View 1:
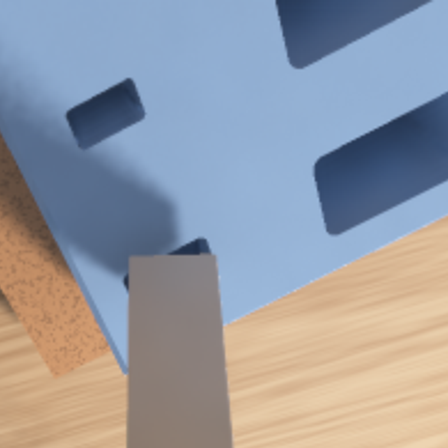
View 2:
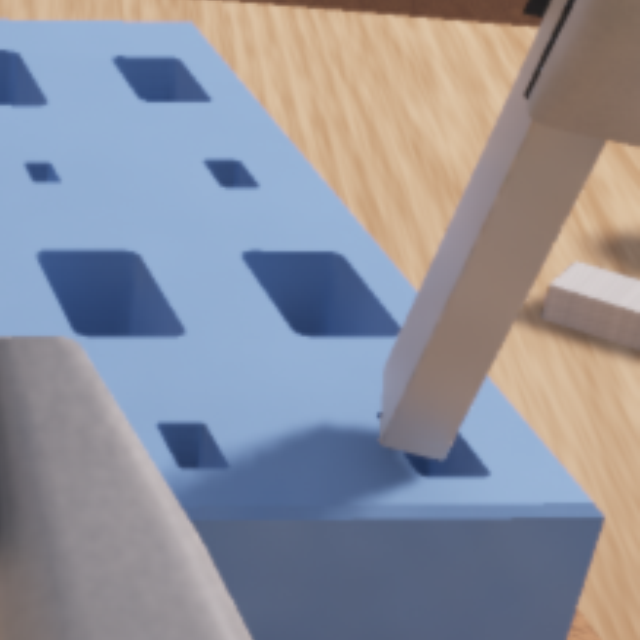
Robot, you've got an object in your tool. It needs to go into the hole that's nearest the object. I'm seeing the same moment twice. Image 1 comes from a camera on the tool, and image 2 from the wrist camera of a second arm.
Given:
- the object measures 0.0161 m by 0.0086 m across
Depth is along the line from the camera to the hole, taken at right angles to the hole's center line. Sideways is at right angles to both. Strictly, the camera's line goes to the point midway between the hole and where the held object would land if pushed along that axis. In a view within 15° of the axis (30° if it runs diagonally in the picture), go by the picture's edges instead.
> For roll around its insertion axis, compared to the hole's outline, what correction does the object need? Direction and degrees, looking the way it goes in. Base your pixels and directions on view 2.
Counterclockwise 19°
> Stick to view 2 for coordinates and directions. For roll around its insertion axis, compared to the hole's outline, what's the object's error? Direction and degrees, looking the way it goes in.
Clockwise 19°
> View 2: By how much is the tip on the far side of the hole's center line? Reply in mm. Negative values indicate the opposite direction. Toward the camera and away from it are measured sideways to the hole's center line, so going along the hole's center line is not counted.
-1.6
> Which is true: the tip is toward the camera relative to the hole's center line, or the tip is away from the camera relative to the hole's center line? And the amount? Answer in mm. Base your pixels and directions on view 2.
1.6 mm toward
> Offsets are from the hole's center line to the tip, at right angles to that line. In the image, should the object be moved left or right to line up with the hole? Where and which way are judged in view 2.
Right
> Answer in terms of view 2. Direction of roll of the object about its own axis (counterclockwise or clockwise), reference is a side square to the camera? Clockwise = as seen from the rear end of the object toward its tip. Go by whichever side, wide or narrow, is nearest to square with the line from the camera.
Counterclockwise
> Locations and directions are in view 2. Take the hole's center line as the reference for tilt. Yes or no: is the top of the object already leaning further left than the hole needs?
no
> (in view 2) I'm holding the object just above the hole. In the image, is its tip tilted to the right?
No
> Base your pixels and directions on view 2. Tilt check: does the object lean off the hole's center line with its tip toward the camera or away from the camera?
Away
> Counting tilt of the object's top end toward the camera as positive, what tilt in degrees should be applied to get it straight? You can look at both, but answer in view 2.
-14°
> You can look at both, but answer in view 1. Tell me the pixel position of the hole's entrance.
(171, 277)
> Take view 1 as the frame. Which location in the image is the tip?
(172, 274)
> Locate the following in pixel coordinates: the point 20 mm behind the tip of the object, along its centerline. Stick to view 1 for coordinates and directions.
(175, 347)
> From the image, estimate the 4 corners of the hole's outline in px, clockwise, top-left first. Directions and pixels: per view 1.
(120, 277), (204, 234), (219, 277), (139, 318)
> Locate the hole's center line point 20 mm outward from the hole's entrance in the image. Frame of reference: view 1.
(203, 334)
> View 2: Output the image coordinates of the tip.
(413, 412)
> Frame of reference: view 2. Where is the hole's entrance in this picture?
(432, 443)
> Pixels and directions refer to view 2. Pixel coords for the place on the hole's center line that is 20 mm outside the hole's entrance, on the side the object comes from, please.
(466, 310)
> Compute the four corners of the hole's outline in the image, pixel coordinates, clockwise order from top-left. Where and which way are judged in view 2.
(373, 411), (443, 411), (494, 477), (420, 477)
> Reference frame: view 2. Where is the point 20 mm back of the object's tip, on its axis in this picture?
(466, 302)
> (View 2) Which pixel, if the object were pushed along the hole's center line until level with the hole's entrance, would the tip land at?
(405, 443)
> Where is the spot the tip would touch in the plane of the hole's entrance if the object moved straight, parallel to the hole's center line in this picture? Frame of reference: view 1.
(165, 261)
